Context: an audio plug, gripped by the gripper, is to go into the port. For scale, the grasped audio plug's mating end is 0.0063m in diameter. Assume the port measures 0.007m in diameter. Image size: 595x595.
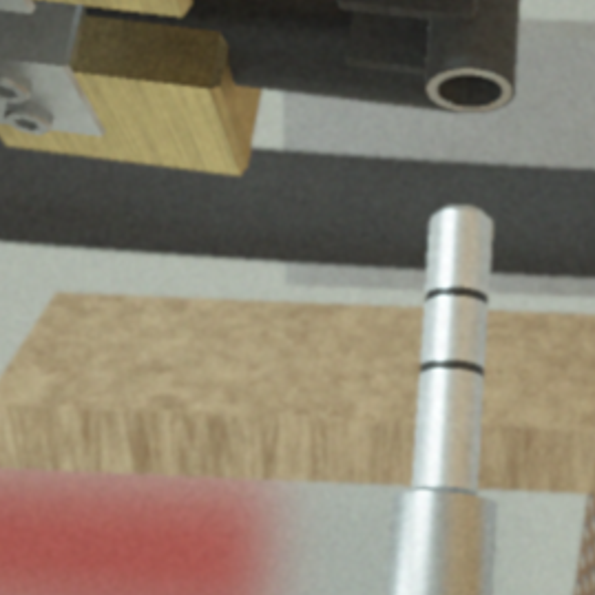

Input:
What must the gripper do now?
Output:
It's lined up and straight, so guide it straight in.
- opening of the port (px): (469, 90)
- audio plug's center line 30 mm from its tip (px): (444, 501)
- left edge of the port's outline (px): (436, 89)
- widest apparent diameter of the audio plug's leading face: 43 px
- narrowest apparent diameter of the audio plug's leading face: 17 px
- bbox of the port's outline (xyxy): [436, 73, 503, 107]
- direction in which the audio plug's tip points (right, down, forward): [0.07, -0.97, 0.22]
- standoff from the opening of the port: 13.9 mm
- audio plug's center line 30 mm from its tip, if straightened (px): (444, 501)
